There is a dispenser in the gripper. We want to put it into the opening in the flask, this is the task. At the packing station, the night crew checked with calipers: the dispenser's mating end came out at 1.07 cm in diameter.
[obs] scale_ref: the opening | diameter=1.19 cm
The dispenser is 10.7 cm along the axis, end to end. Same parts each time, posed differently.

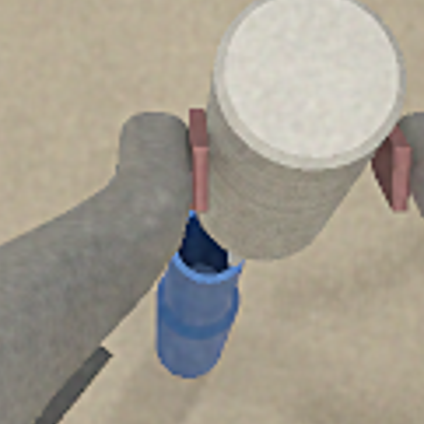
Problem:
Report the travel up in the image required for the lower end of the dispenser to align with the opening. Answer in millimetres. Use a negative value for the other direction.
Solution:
5
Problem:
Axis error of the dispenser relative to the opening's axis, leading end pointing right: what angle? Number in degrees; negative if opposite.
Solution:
-1
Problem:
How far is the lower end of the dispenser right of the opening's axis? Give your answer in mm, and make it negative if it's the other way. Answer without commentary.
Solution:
4
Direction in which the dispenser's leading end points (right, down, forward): [-0.02, 0.29, 0.96]
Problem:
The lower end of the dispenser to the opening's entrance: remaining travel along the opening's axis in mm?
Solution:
Unclear from nearly end-on: about 0 to 23 mm. A look from the side would settle it.

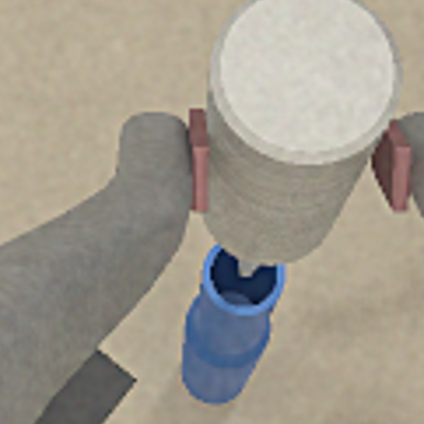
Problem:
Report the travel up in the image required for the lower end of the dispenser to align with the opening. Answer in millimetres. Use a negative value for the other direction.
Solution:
0
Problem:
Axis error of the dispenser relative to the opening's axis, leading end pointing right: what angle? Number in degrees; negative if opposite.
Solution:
0
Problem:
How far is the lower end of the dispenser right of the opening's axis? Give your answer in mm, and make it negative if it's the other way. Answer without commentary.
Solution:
0
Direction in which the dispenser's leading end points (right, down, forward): [0.00, 0.31, 0.95]
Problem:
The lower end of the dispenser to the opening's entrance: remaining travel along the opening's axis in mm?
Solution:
Unclear from nearly end-on: about 0 to 16 mm. A look from the side would settle it.

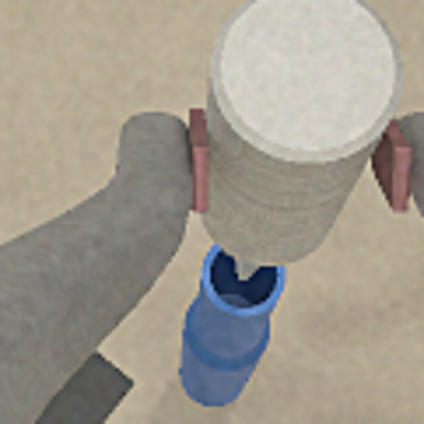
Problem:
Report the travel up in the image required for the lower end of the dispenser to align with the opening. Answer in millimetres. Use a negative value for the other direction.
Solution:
0
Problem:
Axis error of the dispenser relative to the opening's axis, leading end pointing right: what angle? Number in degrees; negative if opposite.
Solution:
0
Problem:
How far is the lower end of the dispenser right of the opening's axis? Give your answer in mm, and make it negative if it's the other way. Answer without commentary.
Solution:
0
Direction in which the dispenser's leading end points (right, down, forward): [0.00, 0.31, 0.95]
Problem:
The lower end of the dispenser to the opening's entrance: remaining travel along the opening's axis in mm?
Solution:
Unclear from nearly end-on: about 0 to 14 mm. A look from the side would settle it.

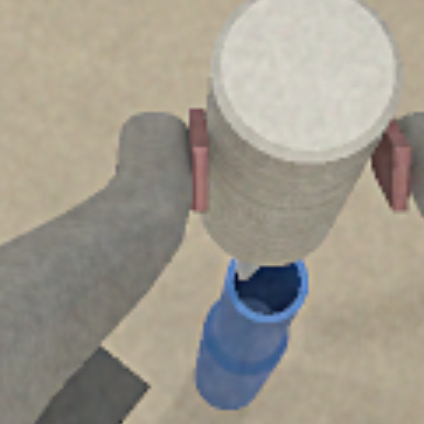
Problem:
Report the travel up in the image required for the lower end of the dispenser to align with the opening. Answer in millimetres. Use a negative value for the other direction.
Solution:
-1
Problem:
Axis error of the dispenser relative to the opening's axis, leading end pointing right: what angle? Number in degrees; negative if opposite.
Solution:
0
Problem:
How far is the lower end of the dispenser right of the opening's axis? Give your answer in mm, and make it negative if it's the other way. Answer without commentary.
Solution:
-4
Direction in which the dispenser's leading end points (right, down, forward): [0.00, 0.31, 0.95]
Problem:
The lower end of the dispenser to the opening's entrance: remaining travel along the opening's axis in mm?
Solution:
Unclear from nearly end-on: about 0 to 17 mm. A look from the side would settle it.

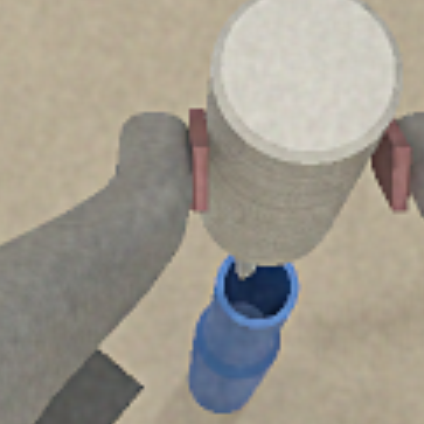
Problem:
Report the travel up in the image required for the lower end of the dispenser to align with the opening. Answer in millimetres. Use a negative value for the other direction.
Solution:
-2
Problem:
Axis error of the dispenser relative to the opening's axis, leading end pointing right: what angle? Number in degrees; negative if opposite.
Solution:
0
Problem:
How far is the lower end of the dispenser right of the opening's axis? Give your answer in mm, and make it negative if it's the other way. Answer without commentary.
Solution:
-3
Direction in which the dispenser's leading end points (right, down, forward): [0.00, 0.31, 0.95]
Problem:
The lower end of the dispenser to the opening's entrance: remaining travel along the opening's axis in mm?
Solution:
Unclear from nearly end-on: about 0 to 16 mm. A look from the side would settle it.

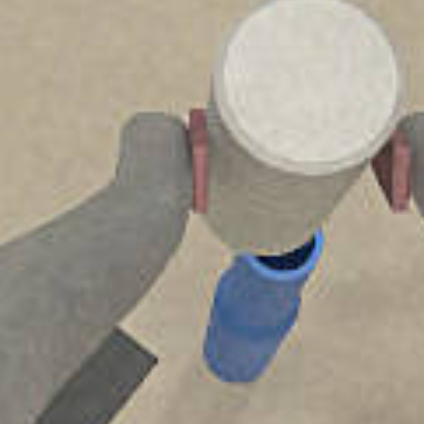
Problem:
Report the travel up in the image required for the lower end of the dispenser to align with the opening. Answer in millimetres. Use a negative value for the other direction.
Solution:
2
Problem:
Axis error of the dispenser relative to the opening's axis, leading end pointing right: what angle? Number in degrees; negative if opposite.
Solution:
-1
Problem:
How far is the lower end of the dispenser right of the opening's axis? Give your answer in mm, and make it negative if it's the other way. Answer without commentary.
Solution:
-8
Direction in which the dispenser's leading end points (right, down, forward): [-0.01, 0.27, 0.96]
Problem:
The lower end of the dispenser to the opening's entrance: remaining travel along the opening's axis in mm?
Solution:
Unclear from nearly end-on: about 0 to 14 mm. A look from the side would settle it.

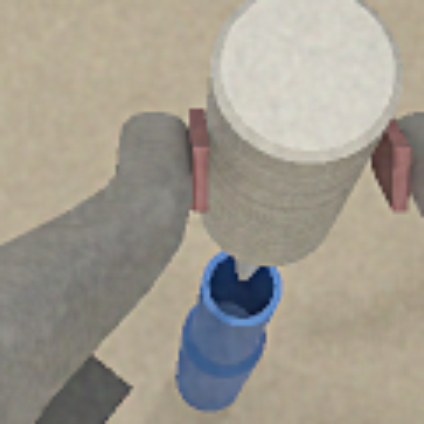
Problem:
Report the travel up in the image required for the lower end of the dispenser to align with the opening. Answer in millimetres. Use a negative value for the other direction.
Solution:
0
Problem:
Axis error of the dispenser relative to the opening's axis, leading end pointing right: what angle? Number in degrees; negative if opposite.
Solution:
0
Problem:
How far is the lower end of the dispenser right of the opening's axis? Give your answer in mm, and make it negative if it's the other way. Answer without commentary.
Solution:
0
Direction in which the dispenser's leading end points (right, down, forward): [0.00, 0.31, 0.95]
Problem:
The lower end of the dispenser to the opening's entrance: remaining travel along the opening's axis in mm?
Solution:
Unclear from nearly end-on: about 0 to 24 mm. A look from the side would settle it.

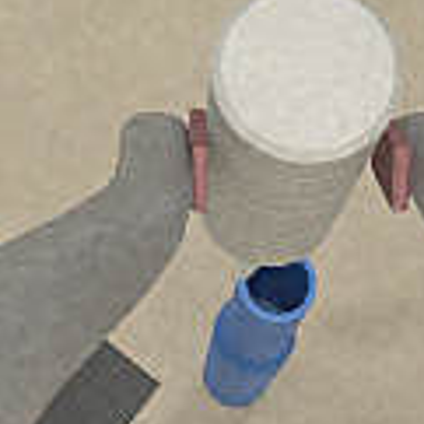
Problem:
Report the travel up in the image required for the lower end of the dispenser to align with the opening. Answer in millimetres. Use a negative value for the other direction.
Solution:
1
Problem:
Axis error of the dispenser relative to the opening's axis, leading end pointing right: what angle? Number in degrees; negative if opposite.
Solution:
0
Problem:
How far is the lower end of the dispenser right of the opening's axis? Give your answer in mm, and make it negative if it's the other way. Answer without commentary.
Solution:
-7
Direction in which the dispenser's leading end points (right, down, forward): [0.00, 0.31, 0.95]
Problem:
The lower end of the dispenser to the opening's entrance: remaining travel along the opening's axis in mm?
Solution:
Unclear from nearly end-on: about 3 to 28 mm. A look from the side would settle it.
